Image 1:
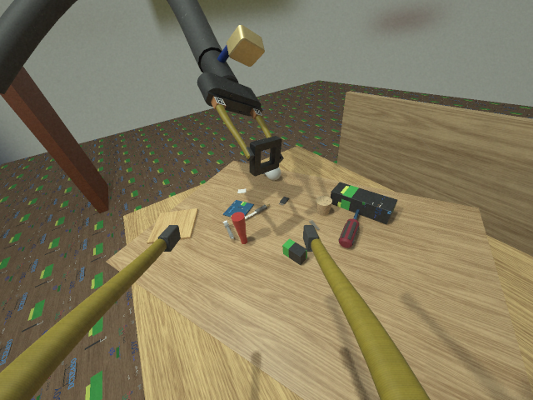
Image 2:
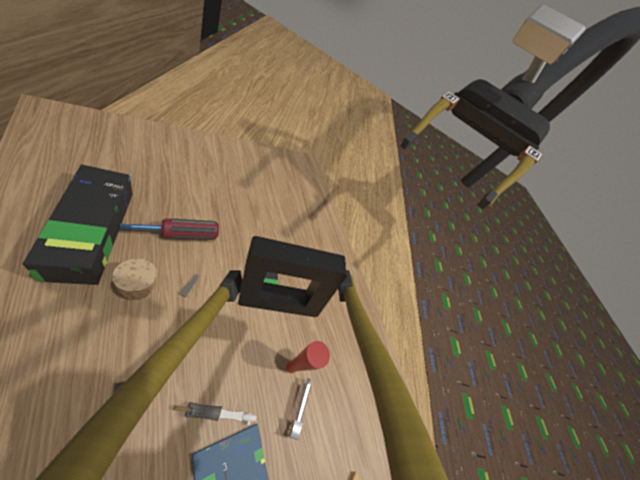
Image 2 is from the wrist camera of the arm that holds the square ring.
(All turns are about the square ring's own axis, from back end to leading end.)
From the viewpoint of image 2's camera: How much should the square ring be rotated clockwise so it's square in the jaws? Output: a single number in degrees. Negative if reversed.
-19
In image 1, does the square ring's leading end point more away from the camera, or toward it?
toward
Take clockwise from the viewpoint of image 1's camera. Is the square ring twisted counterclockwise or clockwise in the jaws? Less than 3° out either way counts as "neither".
counterclockwise
